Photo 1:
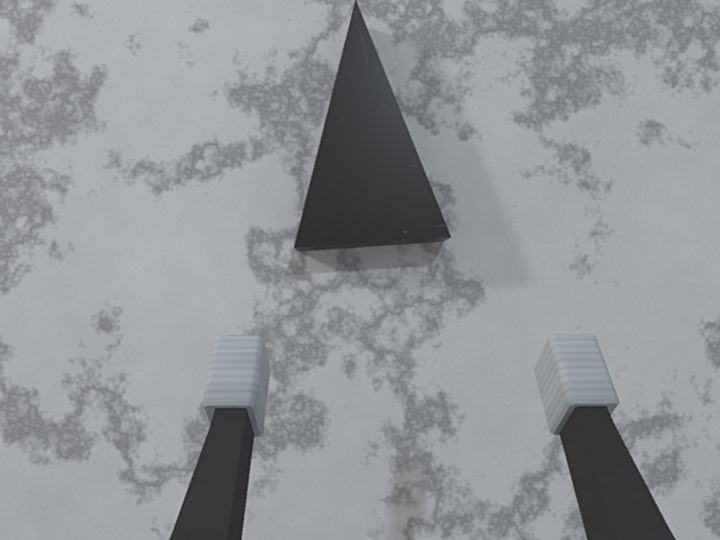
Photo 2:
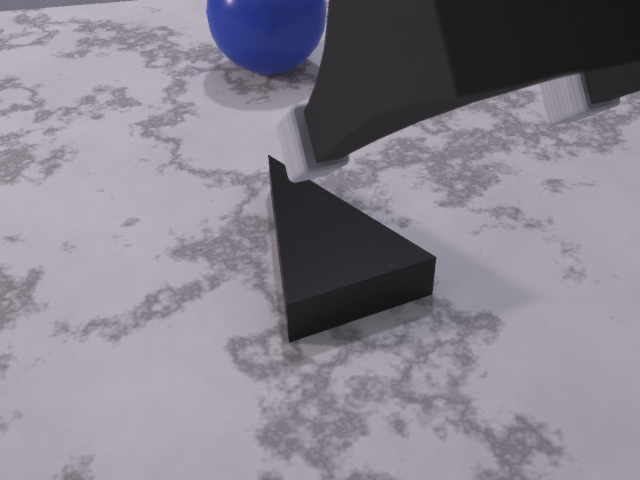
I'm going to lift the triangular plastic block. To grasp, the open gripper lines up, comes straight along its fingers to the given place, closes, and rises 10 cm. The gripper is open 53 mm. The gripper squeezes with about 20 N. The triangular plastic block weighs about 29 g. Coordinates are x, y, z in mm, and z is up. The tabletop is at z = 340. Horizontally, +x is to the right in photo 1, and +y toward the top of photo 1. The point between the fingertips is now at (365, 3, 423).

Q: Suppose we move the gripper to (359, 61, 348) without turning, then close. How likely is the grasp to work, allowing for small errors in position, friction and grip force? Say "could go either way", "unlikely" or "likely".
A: likely

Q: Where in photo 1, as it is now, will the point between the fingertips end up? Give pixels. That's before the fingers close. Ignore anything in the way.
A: (365, 156)

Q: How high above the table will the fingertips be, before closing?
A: 8 mm
